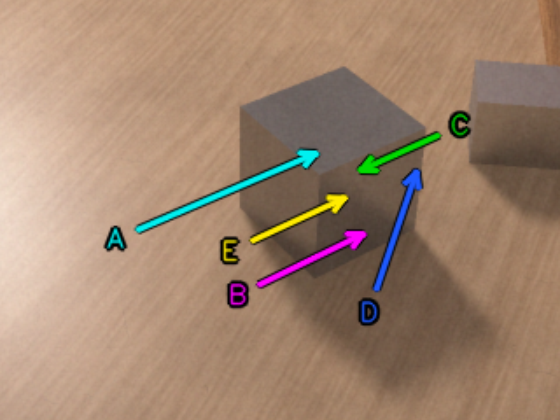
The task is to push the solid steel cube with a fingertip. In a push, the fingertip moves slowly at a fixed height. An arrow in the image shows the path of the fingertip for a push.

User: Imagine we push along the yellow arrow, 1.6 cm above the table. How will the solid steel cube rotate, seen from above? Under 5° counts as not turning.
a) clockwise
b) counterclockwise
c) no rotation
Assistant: b
